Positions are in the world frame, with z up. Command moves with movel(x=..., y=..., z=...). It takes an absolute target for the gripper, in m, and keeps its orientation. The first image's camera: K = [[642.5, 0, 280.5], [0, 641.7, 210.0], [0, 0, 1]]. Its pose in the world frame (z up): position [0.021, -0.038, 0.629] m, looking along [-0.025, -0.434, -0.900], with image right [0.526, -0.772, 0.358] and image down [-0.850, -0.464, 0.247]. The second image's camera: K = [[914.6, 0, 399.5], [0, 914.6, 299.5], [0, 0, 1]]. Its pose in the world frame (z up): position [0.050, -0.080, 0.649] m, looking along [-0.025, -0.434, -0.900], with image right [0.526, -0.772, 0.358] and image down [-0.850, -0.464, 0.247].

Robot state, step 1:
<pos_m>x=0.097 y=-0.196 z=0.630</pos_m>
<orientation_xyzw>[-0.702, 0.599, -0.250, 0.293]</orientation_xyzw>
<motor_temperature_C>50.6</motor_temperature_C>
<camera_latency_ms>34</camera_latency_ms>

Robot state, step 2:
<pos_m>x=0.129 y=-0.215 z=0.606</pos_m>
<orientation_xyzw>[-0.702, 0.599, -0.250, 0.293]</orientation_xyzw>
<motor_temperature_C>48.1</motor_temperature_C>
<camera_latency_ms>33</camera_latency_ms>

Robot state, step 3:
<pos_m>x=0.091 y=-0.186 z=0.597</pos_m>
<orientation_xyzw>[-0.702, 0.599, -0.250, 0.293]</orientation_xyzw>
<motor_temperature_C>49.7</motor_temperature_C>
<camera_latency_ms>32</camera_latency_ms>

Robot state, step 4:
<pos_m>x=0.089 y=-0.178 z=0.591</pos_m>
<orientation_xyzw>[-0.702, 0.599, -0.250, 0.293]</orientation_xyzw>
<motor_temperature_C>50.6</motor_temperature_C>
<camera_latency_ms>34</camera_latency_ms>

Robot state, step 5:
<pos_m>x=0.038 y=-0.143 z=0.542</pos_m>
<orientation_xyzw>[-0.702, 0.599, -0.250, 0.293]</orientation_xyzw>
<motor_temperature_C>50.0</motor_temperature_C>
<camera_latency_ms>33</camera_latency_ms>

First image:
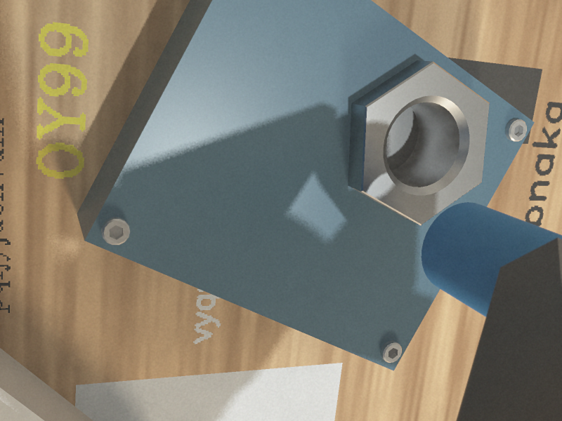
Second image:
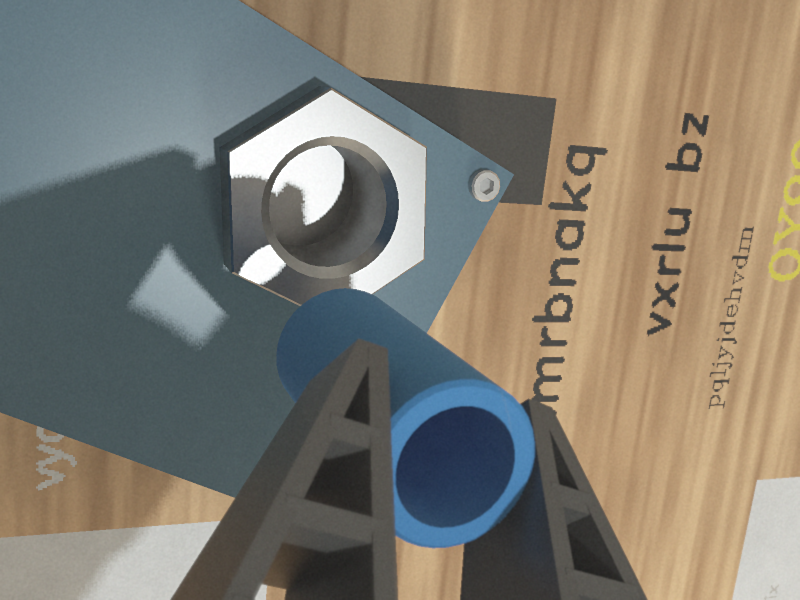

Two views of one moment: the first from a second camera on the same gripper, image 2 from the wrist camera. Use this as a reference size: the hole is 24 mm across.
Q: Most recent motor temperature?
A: 50.0 C
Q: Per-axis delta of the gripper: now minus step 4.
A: x=-0.051 y=0.035 z=-0.049
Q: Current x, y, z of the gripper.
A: x=0.038 y=-0.143 z=0.542
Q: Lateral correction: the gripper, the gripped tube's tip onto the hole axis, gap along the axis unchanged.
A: movel(x=0.058, y=-0.138, z=0.542)
